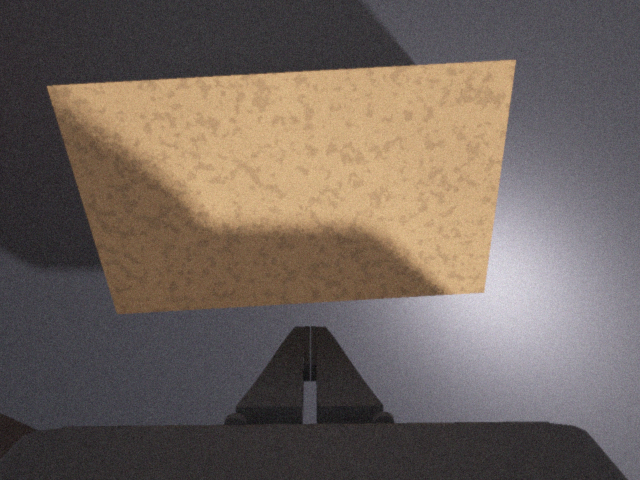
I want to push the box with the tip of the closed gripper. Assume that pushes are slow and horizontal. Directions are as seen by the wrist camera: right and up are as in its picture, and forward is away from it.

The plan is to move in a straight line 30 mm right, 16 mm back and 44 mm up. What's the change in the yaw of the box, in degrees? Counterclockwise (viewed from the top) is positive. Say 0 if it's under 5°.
23
